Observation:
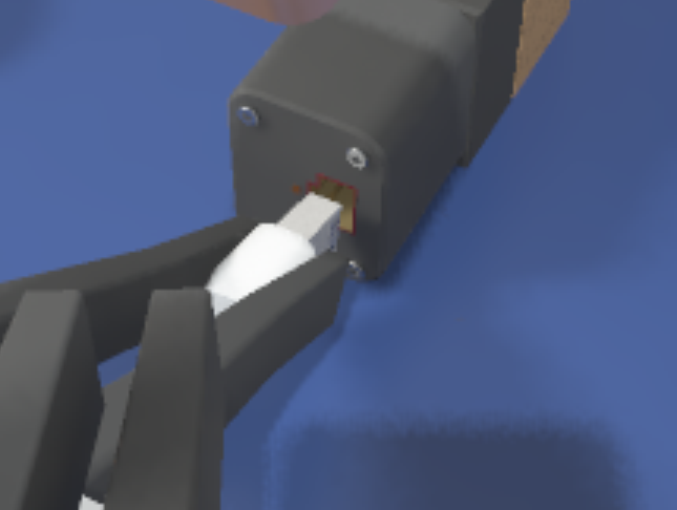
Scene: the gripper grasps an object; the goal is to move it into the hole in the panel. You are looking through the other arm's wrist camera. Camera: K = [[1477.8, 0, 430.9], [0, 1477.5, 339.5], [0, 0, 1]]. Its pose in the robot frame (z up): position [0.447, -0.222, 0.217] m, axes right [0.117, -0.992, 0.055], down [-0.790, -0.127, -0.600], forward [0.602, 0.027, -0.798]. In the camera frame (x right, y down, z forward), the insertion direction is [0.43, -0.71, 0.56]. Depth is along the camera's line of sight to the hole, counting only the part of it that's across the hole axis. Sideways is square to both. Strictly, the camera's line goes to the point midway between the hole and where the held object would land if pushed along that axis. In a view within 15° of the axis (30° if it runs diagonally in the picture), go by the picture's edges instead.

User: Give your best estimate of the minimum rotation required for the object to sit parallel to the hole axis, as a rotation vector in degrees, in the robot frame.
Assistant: [-4, -12, 1]
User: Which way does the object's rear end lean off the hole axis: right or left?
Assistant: left
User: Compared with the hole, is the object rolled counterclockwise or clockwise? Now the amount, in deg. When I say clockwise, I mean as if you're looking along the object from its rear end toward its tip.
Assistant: 1 degree counterclockwise
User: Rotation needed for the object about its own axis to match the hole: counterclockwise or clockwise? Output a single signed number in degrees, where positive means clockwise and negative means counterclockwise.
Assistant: 1
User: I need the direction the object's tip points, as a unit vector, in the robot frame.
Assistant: [0.92, -0.33, -0.22]
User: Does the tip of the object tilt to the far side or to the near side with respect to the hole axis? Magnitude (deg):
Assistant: 11 degrees to the far side
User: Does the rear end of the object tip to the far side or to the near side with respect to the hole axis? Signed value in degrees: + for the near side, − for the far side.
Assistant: 11
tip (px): (323, 222)
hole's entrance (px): (336, 204)
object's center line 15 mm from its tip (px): (284, 264)
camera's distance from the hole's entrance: 28.3 cm
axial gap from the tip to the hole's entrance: 5.2 mm
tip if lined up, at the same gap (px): (323, 222)
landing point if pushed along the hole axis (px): (336, 204)
